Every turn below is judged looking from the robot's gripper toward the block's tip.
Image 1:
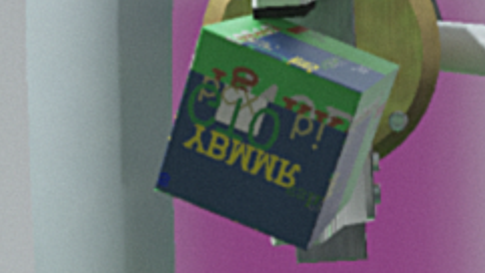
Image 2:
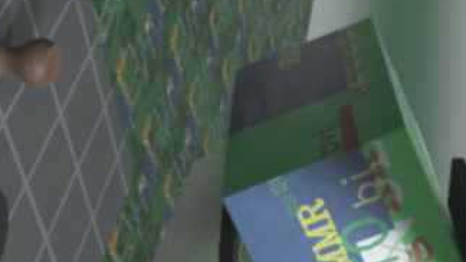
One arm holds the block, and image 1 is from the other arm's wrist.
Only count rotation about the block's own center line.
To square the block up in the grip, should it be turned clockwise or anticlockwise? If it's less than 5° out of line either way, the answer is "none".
Clockwise
